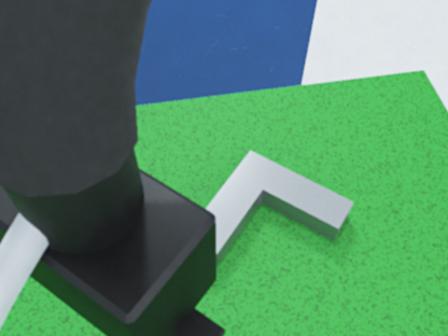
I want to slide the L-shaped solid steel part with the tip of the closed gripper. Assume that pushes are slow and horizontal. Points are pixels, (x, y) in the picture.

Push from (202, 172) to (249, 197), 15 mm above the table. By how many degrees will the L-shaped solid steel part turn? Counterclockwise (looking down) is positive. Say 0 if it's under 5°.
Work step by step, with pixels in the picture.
In the picture, it goes mostly right.
The center of mass is at (262, 205).
The push's line passes through the center of mass.
Pushing right, through the center of mass, slides it with almost no turn.
Answer: 0
